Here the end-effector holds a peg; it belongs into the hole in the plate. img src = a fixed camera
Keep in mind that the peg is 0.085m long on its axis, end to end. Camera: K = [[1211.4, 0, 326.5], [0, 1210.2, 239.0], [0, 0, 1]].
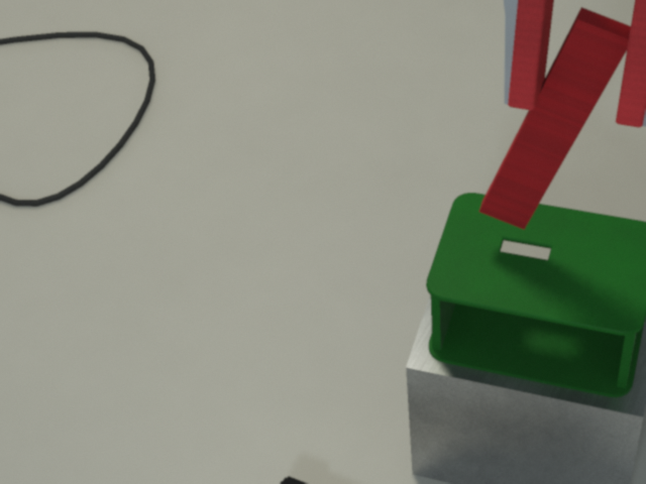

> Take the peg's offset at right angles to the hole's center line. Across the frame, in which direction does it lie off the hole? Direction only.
left
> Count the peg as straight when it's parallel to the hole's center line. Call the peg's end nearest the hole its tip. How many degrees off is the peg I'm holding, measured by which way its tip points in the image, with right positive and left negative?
-17°
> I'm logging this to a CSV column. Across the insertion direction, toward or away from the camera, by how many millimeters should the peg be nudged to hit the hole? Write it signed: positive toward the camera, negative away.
1.4
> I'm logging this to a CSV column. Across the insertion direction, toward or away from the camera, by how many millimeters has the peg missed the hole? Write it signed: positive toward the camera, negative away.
-1.4
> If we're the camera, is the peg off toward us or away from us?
away from us
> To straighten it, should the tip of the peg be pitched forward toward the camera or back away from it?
The tip should be pitched forward toward the camera.
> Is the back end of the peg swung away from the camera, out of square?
No
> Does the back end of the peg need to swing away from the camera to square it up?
Yes
